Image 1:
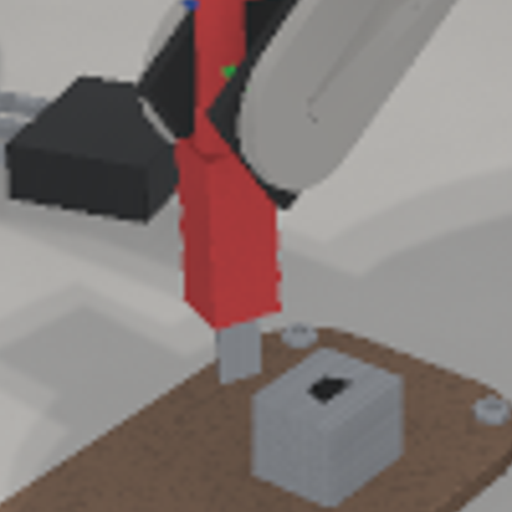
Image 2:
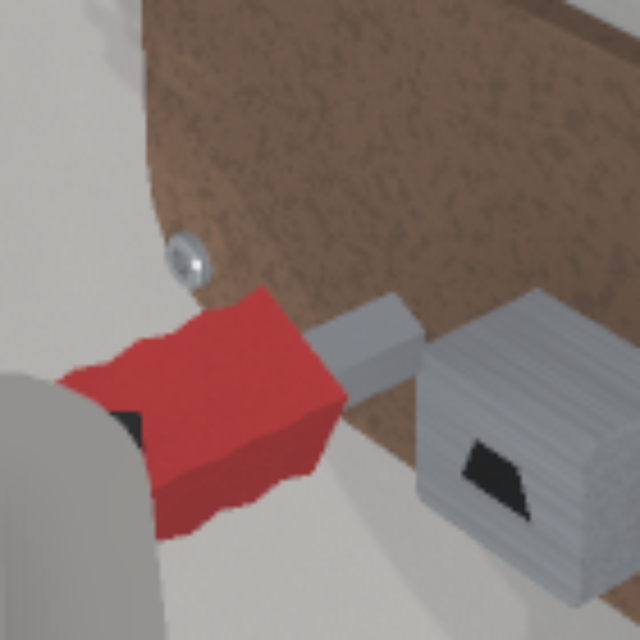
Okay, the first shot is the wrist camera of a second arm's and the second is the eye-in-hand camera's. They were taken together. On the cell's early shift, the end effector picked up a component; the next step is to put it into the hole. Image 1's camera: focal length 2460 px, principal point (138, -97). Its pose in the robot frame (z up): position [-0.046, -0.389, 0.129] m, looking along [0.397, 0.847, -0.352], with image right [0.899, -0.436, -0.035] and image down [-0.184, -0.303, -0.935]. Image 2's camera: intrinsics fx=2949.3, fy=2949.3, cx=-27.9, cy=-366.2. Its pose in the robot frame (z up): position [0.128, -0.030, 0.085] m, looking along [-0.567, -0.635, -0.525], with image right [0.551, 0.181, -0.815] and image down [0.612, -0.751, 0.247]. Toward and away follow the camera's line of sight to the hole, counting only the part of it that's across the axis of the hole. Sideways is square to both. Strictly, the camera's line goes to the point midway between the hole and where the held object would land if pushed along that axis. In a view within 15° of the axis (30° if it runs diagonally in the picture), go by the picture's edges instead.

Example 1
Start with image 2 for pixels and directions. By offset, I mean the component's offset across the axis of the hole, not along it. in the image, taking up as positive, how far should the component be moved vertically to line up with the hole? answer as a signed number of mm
-10.3 mm
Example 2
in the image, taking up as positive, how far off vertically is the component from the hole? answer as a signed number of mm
+10.3 mm
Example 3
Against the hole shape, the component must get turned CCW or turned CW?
CCW
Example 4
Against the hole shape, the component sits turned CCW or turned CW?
CW
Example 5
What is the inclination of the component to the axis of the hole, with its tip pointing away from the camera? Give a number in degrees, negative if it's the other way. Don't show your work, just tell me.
-1.2
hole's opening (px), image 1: (327, 388)
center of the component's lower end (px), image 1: (235, 373)
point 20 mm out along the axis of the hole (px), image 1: (325, 233)
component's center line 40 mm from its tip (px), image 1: (221, 58)
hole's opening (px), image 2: (496, 476)
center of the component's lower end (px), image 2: (403, 324)
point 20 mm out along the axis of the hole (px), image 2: (244, 614)
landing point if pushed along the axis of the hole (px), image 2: (425, 313)
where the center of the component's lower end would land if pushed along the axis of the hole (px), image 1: (235, 386)
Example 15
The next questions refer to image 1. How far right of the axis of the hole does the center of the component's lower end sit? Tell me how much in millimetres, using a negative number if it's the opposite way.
-10.5
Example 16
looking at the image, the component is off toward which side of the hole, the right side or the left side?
the left side
